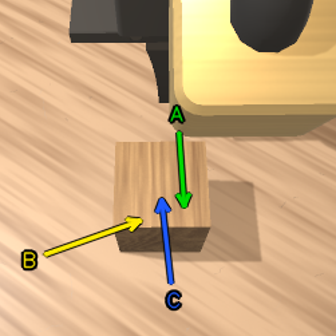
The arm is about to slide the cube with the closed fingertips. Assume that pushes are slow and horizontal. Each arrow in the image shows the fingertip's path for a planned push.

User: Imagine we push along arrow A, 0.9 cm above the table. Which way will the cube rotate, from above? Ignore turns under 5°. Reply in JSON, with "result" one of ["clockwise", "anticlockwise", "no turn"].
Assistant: {"result": "clockwise"}

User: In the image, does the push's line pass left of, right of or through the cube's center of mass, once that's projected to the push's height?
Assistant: Right of it

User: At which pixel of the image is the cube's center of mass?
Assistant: (160, 200)

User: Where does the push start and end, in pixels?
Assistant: From (179, 133) to (184, 205)
